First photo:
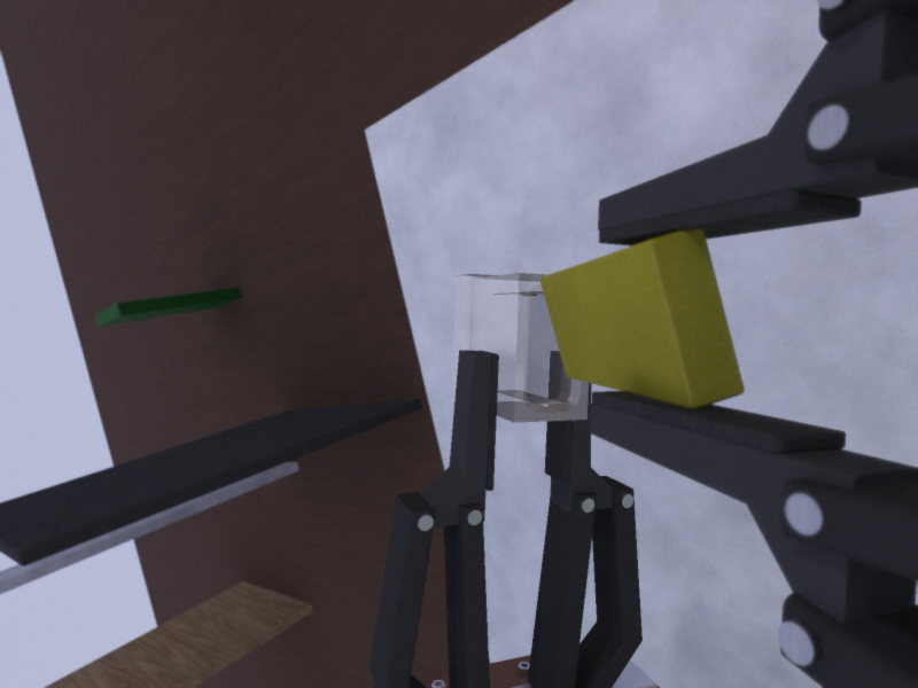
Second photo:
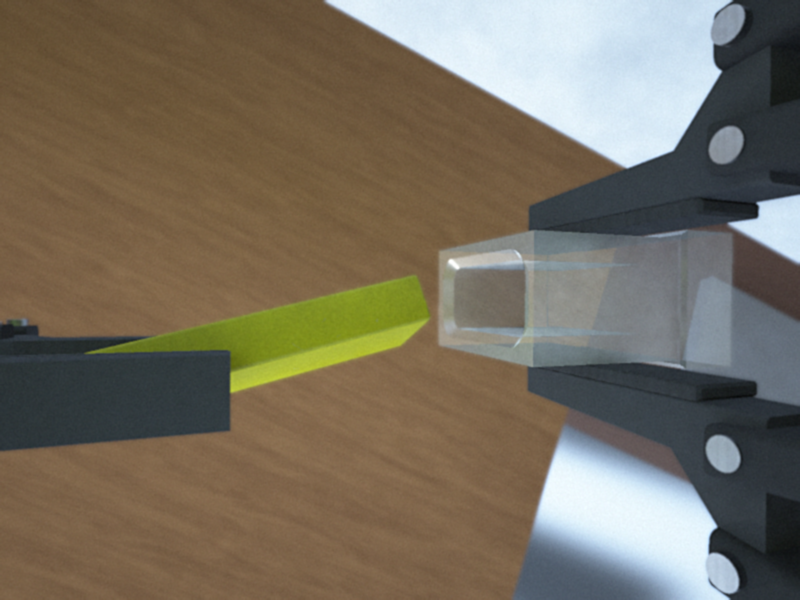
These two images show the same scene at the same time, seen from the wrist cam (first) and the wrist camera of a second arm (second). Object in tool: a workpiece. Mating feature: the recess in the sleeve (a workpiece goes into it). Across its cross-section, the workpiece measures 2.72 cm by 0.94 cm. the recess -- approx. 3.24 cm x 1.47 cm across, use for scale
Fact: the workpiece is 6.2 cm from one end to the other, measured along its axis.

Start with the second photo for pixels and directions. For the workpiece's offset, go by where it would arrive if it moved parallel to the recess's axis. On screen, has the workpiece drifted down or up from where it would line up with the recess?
Down

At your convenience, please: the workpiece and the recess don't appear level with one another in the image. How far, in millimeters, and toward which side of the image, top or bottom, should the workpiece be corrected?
Toward the top, 3.3 mm

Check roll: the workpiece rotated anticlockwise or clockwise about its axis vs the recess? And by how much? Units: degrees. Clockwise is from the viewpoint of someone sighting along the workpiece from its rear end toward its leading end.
anticlockwise, 17°

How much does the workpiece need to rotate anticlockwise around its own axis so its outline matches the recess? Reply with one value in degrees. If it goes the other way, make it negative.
-17

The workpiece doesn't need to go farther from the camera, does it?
No, it doesn't.

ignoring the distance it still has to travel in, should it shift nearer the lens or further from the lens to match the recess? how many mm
nearer the lens, 7.5 mm

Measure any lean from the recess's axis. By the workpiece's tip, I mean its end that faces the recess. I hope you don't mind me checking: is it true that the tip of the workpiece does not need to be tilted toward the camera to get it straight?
Yes

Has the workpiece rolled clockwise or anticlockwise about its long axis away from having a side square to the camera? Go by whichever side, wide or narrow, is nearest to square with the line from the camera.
anticlockwise

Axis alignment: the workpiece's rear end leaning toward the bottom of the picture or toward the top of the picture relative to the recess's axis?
down

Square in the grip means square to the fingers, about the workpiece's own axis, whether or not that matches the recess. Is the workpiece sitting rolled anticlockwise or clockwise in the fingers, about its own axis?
anticlockwise
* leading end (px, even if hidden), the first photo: (569, 323)
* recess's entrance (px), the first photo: (554, 348)
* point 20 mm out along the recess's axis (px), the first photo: (595, 353)
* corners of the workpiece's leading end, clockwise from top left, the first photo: (540, 279), (571, 270), (597, 366), (567, 376)
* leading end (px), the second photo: (408, 313)
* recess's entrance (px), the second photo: (477, 298)
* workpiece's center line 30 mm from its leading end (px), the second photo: (271, 348)
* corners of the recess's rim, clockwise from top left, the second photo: (446, 268), (519, 258), (518, 338), (446, 328)
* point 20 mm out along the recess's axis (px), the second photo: (388, 297)
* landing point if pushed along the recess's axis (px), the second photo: (462, 313)
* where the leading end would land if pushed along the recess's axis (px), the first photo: (544, 322)
